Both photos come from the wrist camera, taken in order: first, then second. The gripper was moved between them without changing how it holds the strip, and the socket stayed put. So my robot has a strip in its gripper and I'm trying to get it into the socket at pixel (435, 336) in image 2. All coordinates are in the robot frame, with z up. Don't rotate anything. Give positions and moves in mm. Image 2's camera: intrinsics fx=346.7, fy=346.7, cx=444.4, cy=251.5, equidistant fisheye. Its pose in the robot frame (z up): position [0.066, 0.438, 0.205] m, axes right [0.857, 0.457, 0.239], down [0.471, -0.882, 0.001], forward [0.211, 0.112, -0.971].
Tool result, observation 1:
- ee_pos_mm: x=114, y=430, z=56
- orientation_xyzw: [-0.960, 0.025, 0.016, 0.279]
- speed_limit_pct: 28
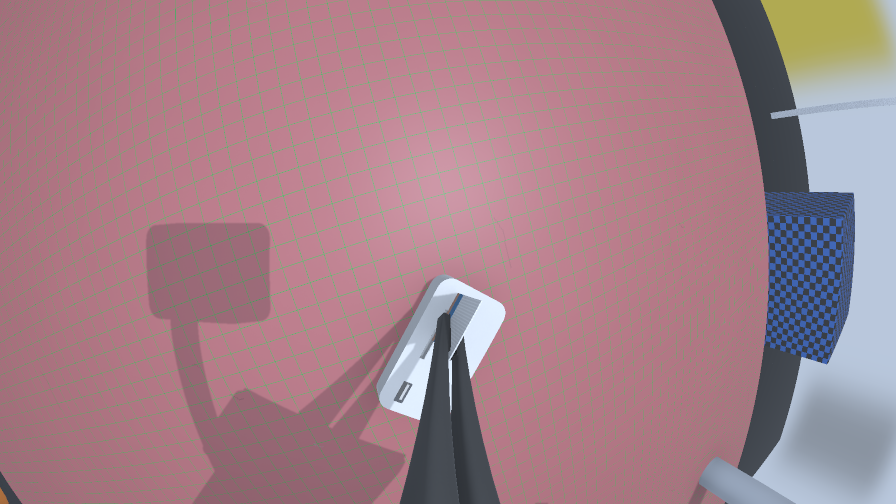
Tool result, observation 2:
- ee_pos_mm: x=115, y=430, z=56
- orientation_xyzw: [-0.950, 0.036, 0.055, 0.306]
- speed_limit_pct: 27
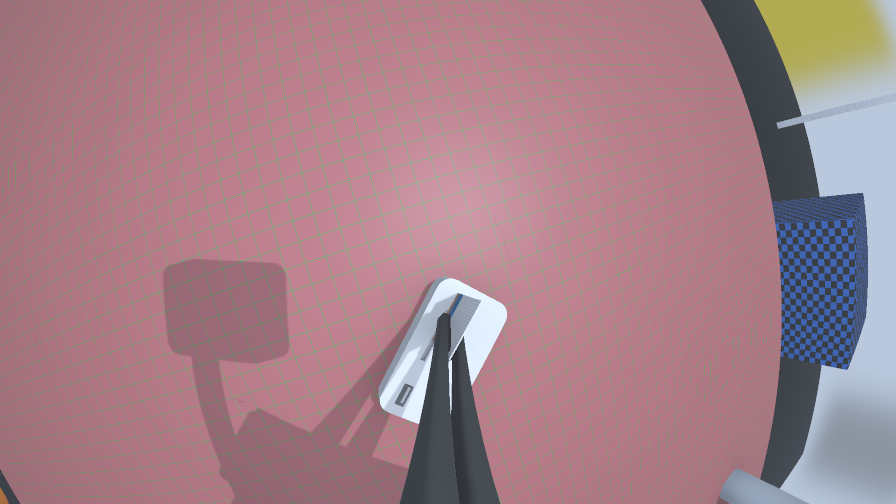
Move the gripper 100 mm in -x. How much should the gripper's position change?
x=-100, y=0, z=0
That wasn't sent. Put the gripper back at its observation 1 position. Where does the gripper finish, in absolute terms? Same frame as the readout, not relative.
x=114, y=430, z=56
